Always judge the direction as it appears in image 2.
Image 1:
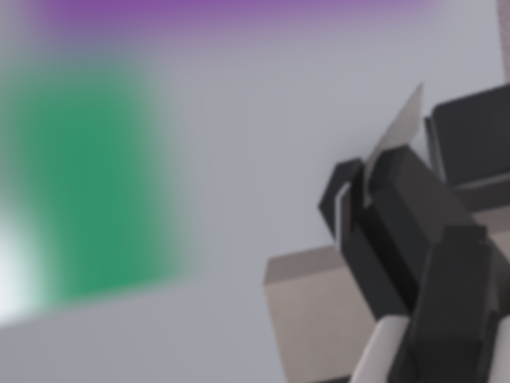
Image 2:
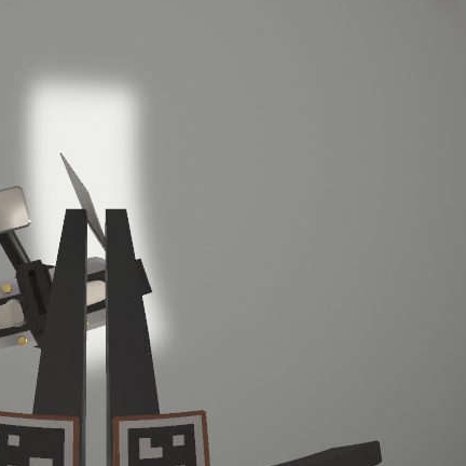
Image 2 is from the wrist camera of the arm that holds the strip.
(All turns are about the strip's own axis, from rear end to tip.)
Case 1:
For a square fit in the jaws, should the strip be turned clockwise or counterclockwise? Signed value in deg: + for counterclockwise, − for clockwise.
-30
